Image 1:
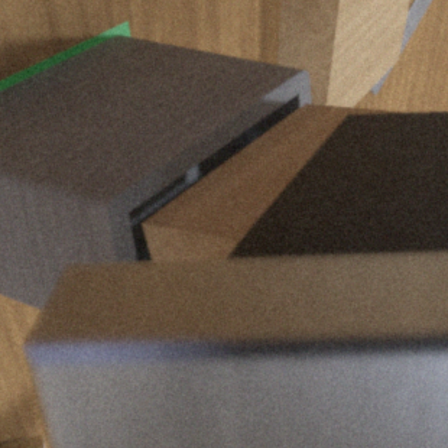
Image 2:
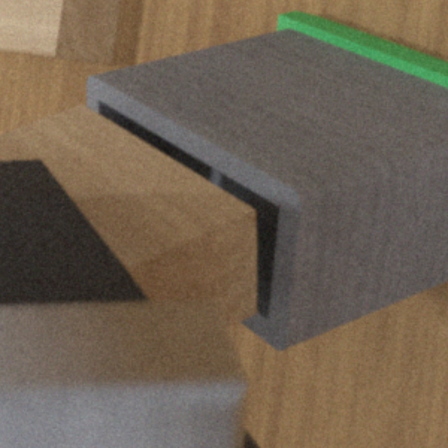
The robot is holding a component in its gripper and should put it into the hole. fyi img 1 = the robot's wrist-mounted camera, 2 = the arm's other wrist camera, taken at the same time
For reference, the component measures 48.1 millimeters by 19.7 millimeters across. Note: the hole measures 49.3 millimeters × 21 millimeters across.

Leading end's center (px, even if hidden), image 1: (239, 203)
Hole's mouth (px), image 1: (229, 195)
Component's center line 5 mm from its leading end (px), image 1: (261, 206)
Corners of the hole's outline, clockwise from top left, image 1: (128, 212), (298, 93), (307, 182), (147, 317)
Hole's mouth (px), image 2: (175, 200)
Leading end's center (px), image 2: (166, 197)
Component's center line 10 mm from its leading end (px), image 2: (119, 217)
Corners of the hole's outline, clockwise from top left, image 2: (98, 99), (279, 207), (268, 321), (97, 195)
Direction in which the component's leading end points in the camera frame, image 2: [0.87, -0.33, 0.36]
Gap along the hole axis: 2.1 mm
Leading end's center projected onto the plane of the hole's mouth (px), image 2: (176, 194)
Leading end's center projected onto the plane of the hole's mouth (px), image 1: (230, 201)
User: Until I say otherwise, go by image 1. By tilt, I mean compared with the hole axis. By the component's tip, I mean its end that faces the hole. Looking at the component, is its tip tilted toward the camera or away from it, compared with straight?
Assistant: away
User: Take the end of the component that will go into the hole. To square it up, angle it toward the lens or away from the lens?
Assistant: Toward the lens
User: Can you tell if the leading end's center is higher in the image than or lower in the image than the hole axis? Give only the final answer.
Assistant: Lower
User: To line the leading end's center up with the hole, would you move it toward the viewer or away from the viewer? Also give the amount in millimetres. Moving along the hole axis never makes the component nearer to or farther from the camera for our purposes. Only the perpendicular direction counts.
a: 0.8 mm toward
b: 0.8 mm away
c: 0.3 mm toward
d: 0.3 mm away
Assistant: a
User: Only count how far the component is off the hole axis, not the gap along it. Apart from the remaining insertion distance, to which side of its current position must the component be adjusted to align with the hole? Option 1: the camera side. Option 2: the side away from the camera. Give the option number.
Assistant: 1
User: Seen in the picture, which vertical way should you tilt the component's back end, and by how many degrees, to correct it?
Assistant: Down, 5°
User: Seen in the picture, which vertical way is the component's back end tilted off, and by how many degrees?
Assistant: Up, 5°
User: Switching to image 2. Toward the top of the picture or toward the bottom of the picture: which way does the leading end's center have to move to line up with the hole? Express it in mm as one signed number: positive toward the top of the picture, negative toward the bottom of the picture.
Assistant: -1.0
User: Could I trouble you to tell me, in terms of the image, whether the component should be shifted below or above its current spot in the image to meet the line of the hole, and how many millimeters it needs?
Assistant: Below, 1.0 mm
